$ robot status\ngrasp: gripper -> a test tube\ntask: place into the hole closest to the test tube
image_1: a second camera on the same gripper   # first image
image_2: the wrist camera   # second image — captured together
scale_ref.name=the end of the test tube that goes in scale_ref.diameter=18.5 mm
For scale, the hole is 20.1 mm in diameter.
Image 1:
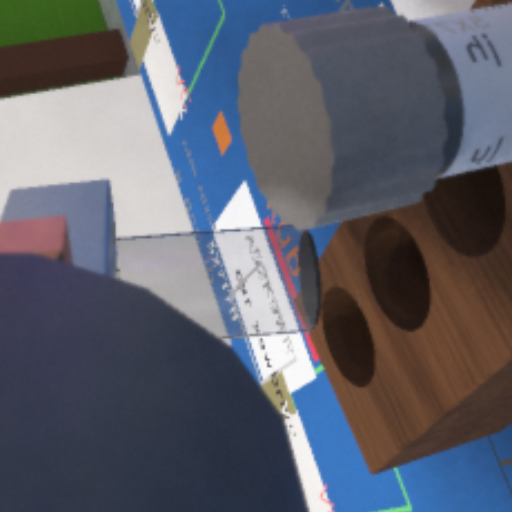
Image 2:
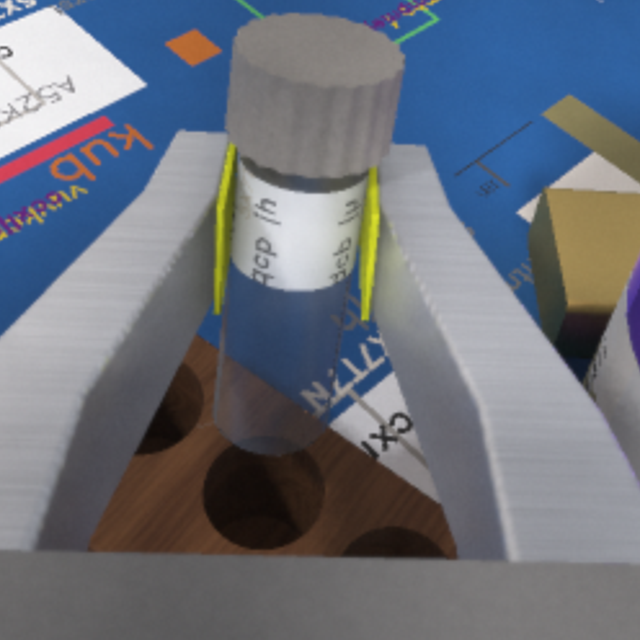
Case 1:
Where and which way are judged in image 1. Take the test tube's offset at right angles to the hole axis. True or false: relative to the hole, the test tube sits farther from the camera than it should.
True

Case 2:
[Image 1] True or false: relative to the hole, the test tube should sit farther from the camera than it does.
False

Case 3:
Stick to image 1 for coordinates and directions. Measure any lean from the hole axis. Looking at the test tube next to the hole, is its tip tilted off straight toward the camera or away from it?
Its tip is tilted off toward the camera.

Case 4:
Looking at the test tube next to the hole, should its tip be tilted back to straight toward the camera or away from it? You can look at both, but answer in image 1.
Its tip should be tilted back away from the camera.

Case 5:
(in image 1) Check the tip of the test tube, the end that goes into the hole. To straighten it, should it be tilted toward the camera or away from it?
Away from it

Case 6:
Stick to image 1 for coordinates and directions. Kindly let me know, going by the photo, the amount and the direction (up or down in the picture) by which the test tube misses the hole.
Up, 3.1 mm

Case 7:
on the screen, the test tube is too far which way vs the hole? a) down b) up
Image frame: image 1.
b

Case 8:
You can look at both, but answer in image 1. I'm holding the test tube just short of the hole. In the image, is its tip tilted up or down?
Down
